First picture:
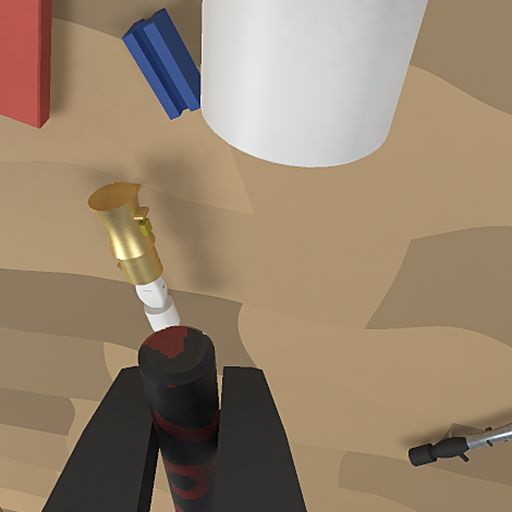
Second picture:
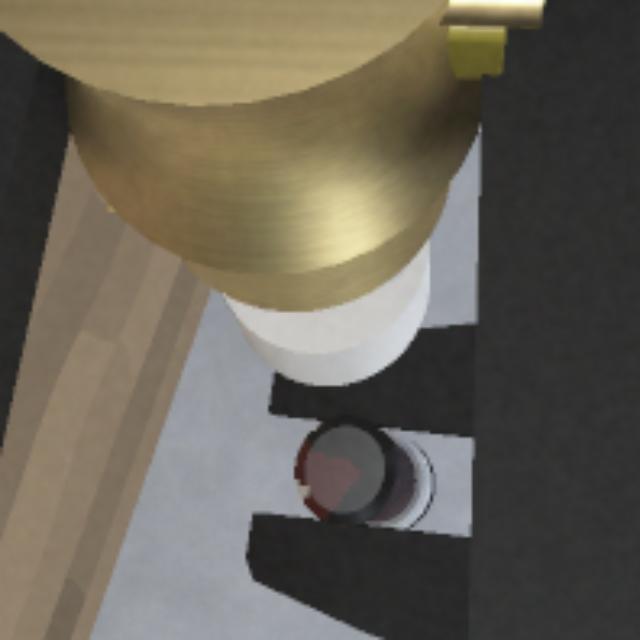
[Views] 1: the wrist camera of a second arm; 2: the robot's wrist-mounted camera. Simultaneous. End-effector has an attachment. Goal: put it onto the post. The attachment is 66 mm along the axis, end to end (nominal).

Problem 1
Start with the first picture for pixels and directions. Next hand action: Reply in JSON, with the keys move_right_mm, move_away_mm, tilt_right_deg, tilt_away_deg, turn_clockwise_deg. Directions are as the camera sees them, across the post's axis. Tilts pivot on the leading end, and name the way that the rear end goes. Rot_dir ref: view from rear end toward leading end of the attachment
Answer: {"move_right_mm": -10.6, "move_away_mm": 0.3, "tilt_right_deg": -5, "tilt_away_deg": 1, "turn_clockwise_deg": 0}
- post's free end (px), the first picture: (175, 348)
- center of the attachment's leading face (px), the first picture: (295, 114)
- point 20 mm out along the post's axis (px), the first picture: (147, 177)
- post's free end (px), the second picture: (344, 469)
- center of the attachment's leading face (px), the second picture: (332, 283)
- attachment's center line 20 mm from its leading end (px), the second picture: (313, 206)
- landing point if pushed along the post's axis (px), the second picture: (356, 323)
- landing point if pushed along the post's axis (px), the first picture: (281, 345)
